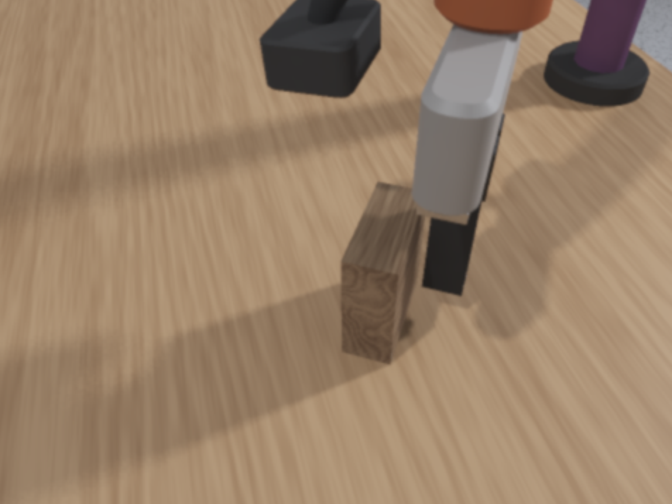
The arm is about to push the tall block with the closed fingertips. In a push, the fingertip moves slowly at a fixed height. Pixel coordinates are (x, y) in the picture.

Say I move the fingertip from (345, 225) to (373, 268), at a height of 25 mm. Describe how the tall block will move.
It slides, and turns clockwise by about 25° (seen from above).
